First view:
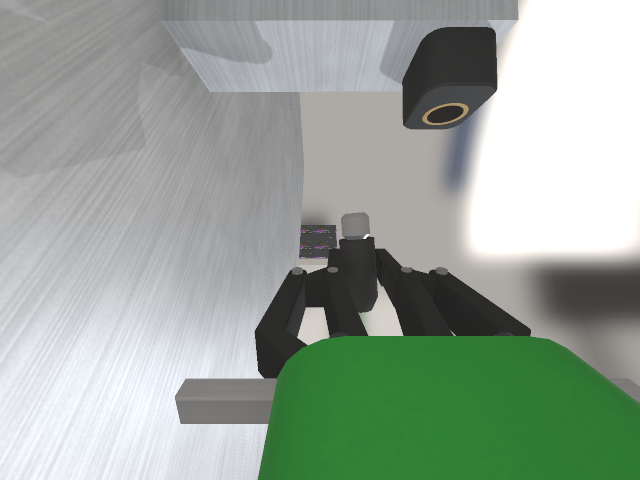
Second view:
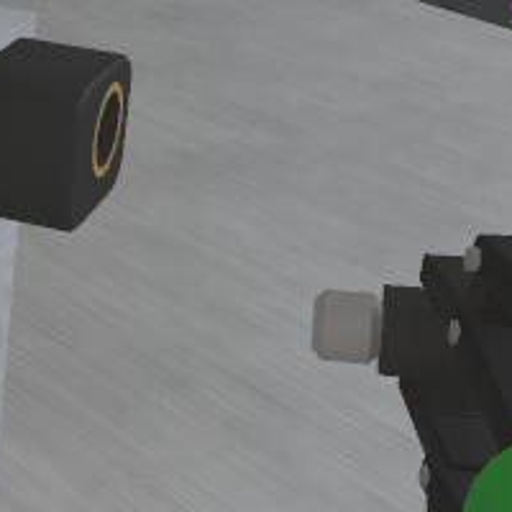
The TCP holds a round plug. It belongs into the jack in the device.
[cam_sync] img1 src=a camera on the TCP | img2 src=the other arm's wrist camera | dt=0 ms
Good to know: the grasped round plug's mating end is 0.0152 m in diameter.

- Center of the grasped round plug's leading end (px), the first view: (354, 212)
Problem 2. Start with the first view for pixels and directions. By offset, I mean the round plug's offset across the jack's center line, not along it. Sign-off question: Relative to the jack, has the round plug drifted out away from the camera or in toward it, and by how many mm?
Out away from the camera, 6 mm
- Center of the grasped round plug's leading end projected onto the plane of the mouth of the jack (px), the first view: (353, 132)
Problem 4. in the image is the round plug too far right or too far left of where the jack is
too far left
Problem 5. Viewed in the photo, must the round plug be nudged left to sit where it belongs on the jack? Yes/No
No
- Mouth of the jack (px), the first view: (444, 114)
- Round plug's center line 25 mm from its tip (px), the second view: (436, 334)
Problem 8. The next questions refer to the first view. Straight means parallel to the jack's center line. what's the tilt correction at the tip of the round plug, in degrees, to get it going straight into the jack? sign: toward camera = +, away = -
-9°
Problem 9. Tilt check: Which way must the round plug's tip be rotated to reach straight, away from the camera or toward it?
The tip must be rotated 9° away from the camera.
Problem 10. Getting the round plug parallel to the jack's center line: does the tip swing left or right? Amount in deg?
Right, 2 degrees
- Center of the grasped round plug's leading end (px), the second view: (312, 323)
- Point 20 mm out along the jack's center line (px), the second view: (204, 148)
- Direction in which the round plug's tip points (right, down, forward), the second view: [-0.96, -0.07, 0.26]
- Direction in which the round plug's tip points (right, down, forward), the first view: [-0.09, -0.99, -0.09]
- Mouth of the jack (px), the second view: (107, 129)
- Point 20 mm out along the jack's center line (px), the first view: (445, 156)
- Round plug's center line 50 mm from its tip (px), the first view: (360, 302)
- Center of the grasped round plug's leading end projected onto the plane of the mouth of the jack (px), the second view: (112, 278)
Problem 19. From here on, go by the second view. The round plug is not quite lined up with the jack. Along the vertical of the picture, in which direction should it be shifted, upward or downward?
Upward
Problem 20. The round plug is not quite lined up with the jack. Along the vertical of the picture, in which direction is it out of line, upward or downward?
Downward
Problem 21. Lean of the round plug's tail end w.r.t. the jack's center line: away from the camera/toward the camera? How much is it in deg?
Away, 5 degrees
